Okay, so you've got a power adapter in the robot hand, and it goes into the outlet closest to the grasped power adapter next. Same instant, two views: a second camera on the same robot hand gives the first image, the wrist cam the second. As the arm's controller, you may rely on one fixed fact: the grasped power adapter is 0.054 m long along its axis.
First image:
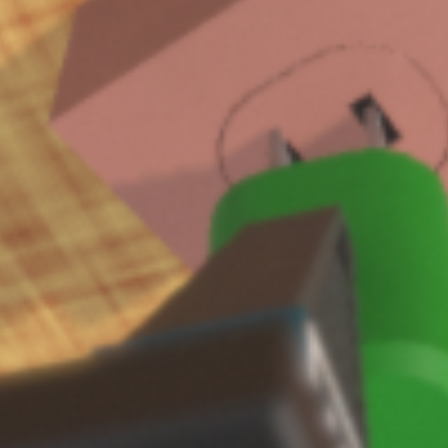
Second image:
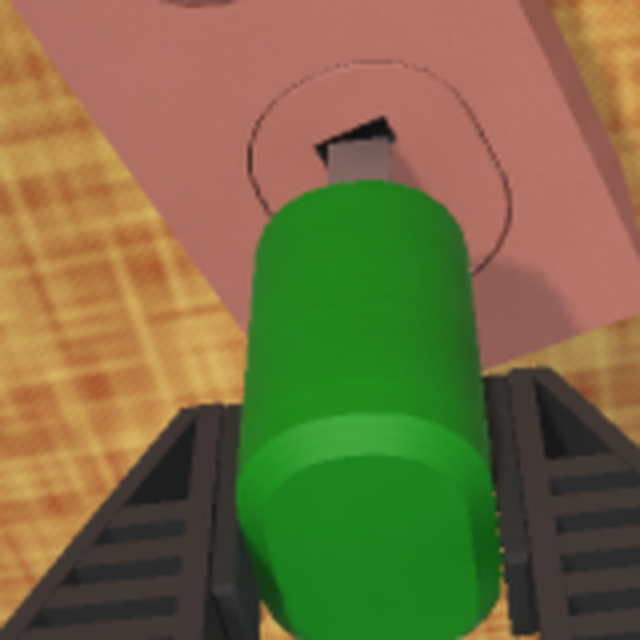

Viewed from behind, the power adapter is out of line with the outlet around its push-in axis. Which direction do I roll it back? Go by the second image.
Counterclockwise

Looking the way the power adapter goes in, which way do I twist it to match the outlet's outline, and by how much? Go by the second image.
Counterclockwise, 19°
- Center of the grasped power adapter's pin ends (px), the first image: (327, 136)
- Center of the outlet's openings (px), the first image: (335, 145)
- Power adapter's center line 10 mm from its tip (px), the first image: (329, 181)
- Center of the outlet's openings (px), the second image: (382, 188)
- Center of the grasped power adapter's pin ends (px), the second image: (366, 194)
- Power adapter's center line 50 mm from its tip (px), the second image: (373, 533)
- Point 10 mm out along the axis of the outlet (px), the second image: (383, 241)
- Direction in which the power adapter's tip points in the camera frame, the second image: [-0.06, -0.72, 0.69]
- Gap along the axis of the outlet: 0.2 mm
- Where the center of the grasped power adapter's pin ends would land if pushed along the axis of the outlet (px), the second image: (366, 193)
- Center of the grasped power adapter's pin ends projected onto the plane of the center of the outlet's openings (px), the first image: (327, 135)
